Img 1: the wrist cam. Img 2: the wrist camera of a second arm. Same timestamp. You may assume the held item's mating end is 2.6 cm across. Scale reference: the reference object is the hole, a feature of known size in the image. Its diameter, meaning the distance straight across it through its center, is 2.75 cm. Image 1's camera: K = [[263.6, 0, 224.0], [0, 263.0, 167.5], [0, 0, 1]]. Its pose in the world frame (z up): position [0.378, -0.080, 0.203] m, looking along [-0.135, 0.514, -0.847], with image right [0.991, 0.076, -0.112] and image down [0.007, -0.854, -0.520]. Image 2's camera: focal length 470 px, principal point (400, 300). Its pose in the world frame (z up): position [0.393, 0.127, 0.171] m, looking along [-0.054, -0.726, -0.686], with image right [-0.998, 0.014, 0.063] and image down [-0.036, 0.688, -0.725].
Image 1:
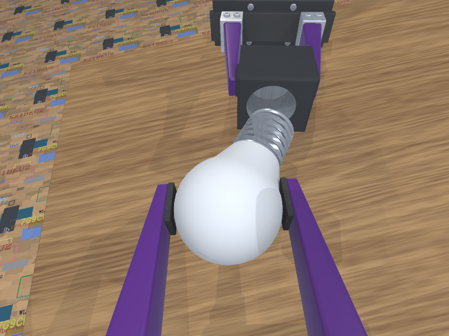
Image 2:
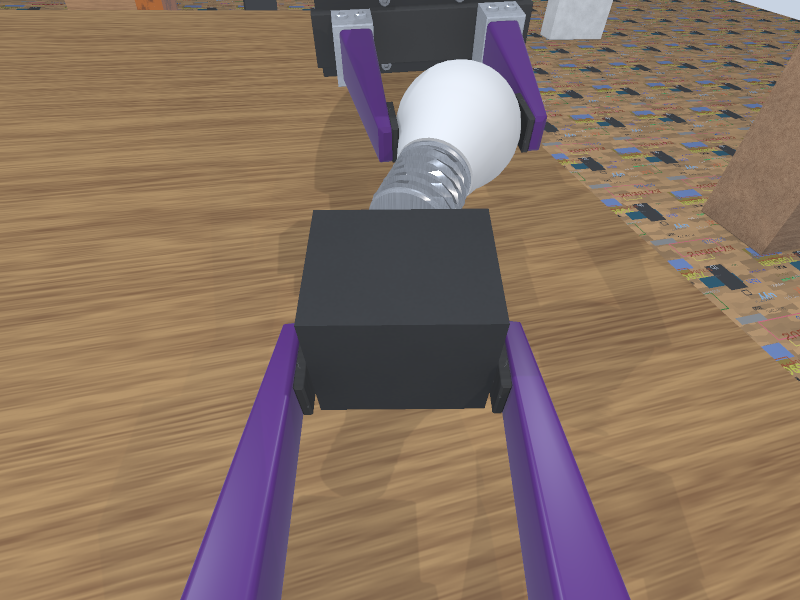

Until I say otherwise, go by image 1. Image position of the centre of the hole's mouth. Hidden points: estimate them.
(270, 107)
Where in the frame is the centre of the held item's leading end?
(270, 127)
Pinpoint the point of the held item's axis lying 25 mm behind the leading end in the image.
(253, 159)
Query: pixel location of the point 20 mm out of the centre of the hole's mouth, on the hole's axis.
(271, 131)
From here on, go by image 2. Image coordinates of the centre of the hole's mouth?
(408, 257)
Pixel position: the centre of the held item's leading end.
(407, 225)
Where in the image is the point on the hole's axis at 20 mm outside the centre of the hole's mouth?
(407, 208)
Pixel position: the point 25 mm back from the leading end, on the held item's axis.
(433, 176)
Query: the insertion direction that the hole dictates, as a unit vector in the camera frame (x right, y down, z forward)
[0.01, 0.78, -0.62]
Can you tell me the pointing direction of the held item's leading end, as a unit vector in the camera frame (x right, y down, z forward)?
[-0.34, 0.74, -0.59]
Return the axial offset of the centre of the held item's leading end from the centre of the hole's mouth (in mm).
14.8 mm
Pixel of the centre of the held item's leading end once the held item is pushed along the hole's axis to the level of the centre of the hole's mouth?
(408, 262)
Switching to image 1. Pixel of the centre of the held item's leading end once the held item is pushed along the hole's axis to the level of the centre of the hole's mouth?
(270, 109)
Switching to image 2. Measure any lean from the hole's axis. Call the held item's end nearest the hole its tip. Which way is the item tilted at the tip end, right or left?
Left
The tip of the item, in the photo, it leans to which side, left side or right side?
left
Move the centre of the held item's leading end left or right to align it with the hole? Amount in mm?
0.0 mm
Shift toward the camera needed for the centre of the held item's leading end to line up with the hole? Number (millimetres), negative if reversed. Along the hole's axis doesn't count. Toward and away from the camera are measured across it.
1.9
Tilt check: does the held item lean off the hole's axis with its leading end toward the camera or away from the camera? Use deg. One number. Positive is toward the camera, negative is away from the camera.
1
